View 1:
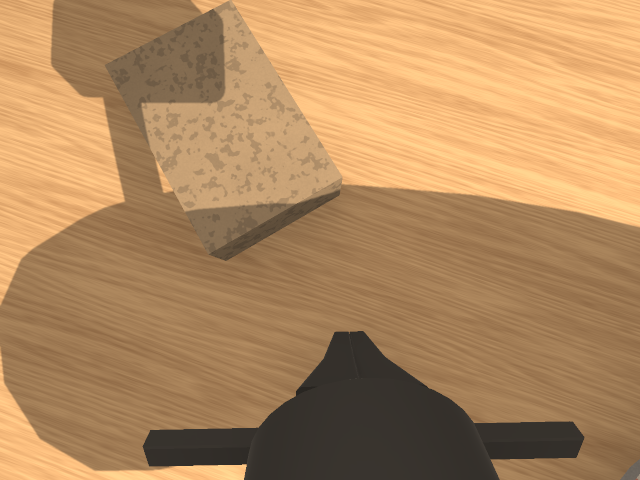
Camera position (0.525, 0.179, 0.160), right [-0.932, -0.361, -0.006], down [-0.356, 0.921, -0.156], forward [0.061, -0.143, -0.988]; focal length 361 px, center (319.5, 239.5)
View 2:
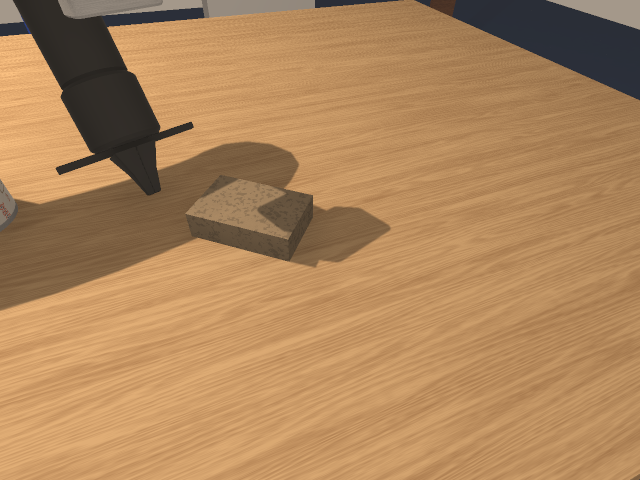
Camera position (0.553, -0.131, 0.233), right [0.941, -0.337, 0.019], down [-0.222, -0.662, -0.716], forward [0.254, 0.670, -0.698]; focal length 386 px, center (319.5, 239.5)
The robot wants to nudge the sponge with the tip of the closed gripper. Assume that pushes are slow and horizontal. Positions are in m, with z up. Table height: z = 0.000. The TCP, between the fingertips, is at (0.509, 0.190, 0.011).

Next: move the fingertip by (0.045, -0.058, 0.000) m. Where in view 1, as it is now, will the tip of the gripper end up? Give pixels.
(299, 170)

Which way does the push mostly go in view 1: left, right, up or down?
up

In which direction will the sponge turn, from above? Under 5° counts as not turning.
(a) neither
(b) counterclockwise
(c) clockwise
b
